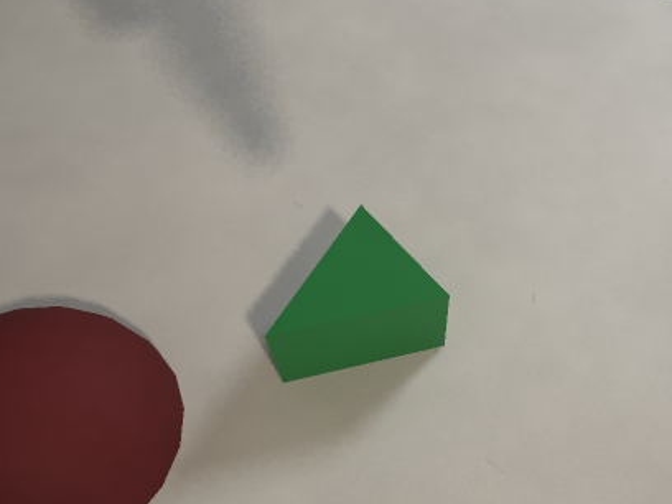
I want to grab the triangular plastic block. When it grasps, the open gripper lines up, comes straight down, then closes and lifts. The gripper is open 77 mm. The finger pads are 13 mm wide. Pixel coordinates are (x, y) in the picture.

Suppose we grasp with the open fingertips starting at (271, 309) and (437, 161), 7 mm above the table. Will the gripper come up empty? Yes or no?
Yes
